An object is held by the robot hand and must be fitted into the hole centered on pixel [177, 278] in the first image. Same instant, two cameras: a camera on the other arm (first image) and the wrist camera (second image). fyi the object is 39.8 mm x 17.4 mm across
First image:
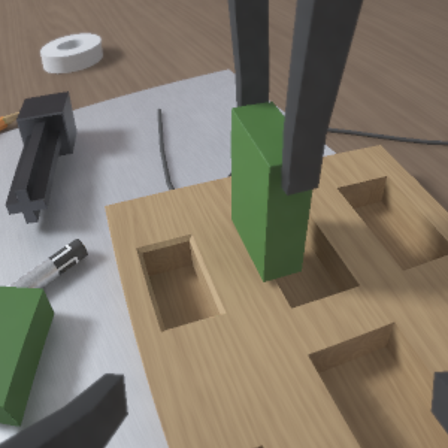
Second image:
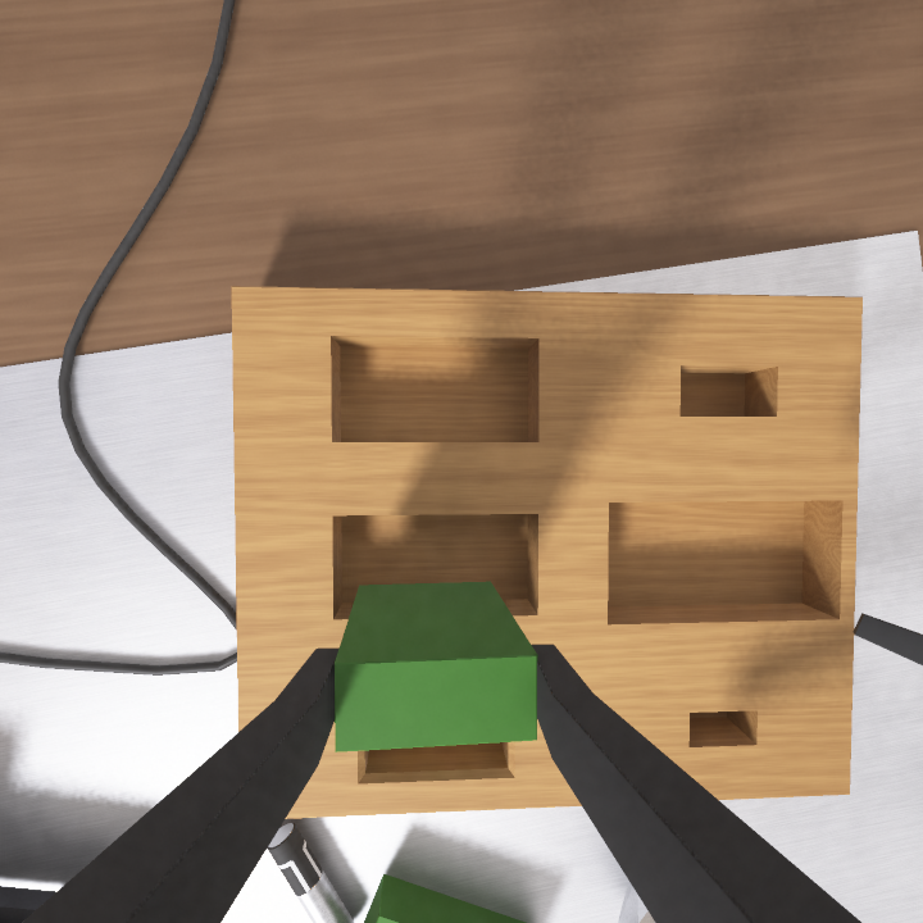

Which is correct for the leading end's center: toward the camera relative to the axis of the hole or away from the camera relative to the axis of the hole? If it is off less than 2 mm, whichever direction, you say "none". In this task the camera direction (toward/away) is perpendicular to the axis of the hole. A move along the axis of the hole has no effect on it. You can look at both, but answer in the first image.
away

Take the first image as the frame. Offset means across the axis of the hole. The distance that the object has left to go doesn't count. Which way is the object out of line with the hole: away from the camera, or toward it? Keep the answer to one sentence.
It is out of line away from the camera.

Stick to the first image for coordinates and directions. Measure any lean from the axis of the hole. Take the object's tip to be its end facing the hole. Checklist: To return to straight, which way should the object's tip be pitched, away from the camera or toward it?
The tip should be pitched 2° toward the camera.

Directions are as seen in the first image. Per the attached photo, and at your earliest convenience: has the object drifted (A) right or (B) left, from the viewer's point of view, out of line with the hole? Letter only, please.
A

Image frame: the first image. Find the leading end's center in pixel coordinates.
(264, 244)

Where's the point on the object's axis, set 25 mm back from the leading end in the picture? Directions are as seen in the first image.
(267, 202)

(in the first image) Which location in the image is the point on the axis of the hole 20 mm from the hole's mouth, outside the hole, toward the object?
(171, 245)

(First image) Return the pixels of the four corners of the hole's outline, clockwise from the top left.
(141, 249), (189, 237), (219, 311), (164, 327)

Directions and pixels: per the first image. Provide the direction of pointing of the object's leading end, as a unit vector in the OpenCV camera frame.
[-0.09, 0.72, 0.69]

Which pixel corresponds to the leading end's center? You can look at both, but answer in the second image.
(425, 611)

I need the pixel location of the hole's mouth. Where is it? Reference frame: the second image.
(437, 738)

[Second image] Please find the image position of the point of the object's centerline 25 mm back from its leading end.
(429, 640)

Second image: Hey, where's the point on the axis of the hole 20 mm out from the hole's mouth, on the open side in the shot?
(438, 778)

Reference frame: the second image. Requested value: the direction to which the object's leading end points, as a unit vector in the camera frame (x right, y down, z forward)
[-0.10, -0.03, 0.99]

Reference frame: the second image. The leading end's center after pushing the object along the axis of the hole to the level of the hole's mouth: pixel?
(425, 608)

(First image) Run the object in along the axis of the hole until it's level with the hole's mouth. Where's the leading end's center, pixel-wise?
(264, 249)

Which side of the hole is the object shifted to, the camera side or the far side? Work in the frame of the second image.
The camera side, 41.2 mm.
